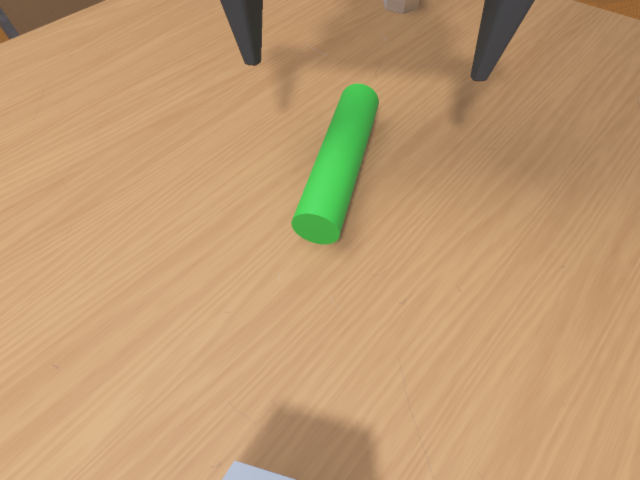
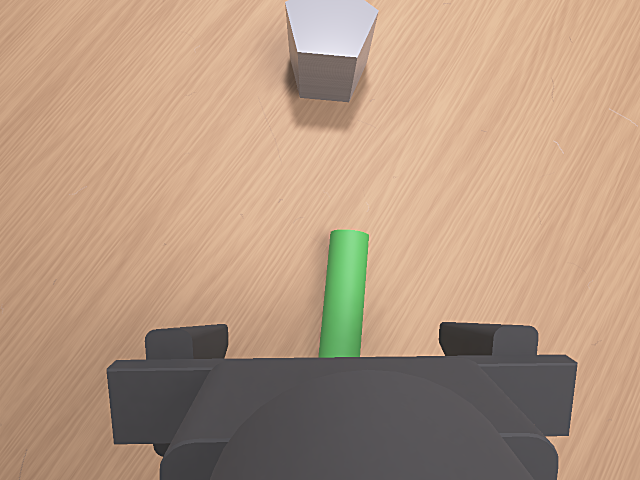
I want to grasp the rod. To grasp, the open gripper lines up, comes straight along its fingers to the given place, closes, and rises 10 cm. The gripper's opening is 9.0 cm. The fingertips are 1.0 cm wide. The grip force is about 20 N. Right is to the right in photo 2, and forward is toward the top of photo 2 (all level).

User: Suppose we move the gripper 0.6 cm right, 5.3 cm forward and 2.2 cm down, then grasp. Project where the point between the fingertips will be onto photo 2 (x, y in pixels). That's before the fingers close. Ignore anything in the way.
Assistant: [341, 224]

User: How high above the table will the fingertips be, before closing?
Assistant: 3.4 cm

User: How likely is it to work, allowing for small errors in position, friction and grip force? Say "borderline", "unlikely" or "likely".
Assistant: unlikely

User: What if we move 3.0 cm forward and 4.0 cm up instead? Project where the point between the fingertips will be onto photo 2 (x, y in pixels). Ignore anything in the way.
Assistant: [341, 247]

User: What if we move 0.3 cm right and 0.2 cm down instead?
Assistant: [340, 333]
